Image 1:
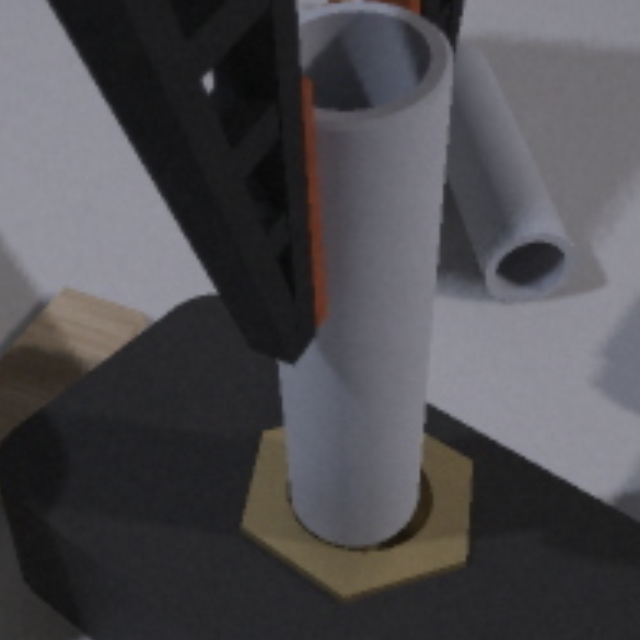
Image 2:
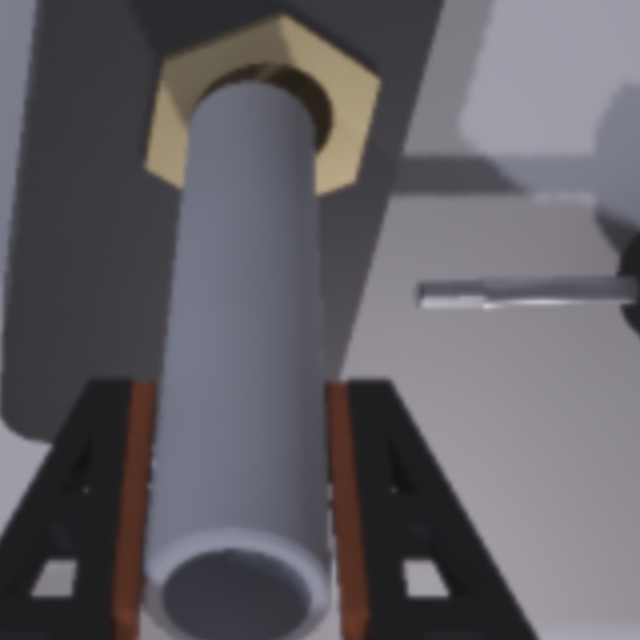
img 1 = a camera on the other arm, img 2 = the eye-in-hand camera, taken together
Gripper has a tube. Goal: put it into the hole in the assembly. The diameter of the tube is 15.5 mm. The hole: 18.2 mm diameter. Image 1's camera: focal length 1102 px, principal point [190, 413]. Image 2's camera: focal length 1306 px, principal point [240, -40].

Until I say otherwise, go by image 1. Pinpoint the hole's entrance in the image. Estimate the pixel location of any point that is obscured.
[359, 492]
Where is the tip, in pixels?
[353, 490]
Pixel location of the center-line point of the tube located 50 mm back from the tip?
[351, 188]
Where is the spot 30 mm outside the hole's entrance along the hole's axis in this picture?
[381, 314]
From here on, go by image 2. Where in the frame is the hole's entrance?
[262, 124]
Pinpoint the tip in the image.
[251, 135]
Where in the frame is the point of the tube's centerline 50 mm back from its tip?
[240, 464]
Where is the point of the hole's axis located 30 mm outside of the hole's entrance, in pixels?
[302, 291]
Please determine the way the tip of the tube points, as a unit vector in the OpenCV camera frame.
[0.03, -0.47, 0.88]
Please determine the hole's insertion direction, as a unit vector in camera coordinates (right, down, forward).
[-0.12, -0.47, 0.87]
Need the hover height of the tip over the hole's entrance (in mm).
2.2 mm
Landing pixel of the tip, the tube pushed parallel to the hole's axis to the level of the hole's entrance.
[249, 124]
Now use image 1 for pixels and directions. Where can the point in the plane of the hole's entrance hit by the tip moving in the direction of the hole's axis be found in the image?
[352, 501]
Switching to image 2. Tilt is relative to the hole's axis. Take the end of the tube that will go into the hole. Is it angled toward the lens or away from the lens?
Away from the lens
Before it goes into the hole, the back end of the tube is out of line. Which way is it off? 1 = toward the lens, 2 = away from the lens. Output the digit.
1
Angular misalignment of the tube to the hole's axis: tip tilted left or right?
Right
